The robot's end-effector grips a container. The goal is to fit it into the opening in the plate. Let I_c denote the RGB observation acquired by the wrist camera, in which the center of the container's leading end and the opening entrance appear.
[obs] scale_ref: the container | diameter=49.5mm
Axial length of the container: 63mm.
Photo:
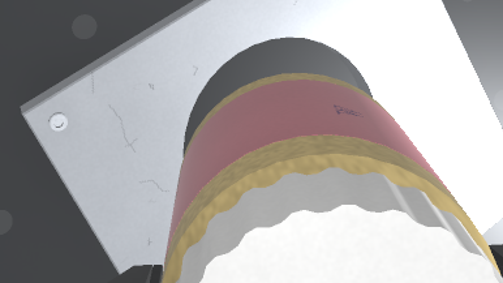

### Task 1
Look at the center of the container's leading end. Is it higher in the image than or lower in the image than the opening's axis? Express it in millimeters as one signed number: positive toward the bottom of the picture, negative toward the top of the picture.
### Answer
+2.5

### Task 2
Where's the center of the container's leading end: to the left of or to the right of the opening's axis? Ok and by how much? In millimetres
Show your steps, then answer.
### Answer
Leading end at (297, 188), opening at (285, 143)
Gap along the axis ≈ 20.8 mm
Pushed straight in, it lands at (260, 156)
Its miss has a component of 25.1 px to the left
Scale that way ≈ 3.94 px/mm
Offset = 25.1 / 3.94 = 6.4 mm
Answer: Left, 6.4 mm

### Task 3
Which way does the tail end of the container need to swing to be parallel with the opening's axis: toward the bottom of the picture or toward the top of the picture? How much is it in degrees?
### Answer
Up, 1 deg

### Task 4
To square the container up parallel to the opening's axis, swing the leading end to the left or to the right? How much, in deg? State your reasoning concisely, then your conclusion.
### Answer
Leading end at (297, 188)
30 mm back along its center line: (315, 259)
If it were straight, that would be at (372, 251)
The difference has a component of 52.7 px to the left
At about 5.4 px/mm, that's 52.7 / 5.4 = 9.8 mm
Its tail end leans asin(9.8 / 30) = 19° that way, so its leading end points to the right
Answer: Left, 19 deg
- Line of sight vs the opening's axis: 29 deg
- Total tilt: 19 deg
